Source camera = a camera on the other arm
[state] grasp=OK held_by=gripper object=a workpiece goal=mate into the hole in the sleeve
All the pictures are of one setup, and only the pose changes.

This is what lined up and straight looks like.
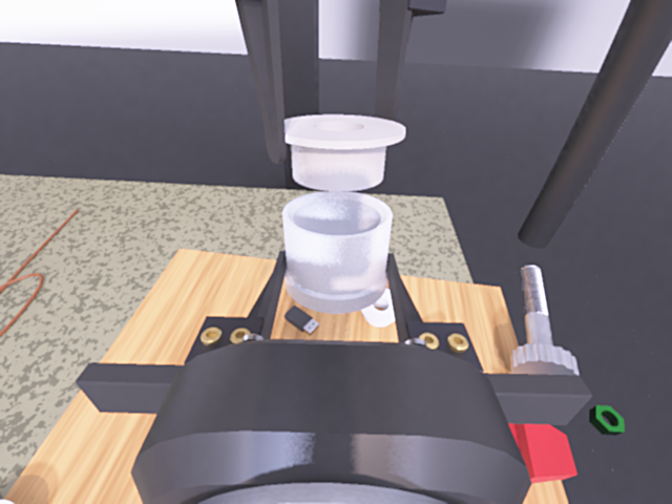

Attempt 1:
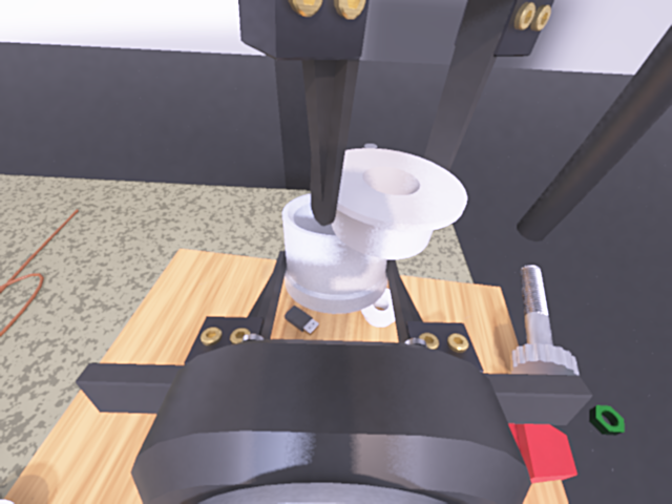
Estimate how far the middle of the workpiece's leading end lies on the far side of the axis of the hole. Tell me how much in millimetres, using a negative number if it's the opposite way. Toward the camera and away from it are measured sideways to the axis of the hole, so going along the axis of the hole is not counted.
-17.5

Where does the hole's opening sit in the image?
[337, 211]

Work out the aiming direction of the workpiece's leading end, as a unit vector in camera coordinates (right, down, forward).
[-0.11, 0.75, 0.66]

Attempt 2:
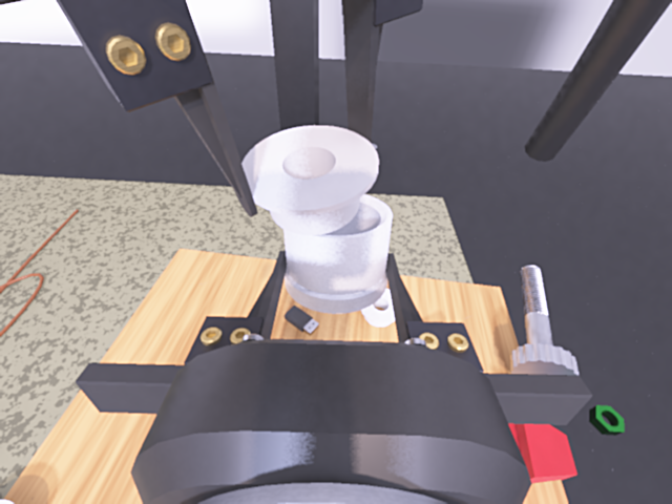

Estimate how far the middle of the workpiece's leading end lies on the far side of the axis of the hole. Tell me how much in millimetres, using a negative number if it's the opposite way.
-6.1

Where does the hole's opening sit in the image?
[337, 211]

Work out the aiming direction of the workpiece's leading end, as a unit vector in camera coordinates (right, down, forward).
[0.06, 0.62, 0.78]

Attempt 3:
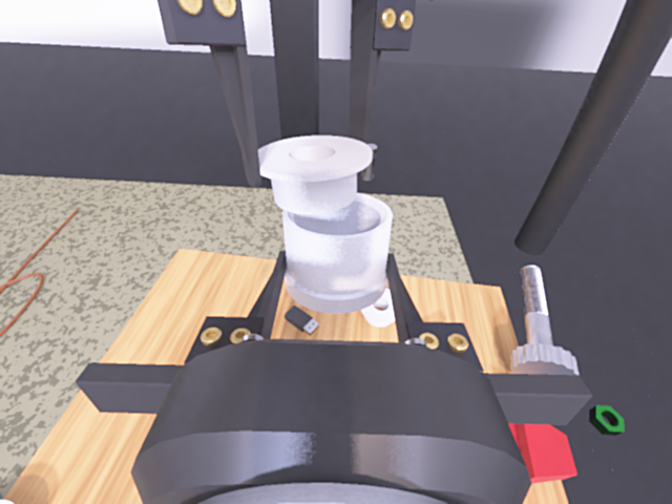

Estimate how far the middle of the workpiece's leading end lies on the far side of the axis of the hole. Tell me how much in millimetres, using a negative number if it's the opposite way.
6.6

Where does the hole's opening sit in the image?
[337, 211]

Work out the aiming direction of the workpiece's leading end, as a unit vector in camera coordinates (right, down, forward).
[0.04, 0.81, 0.58]
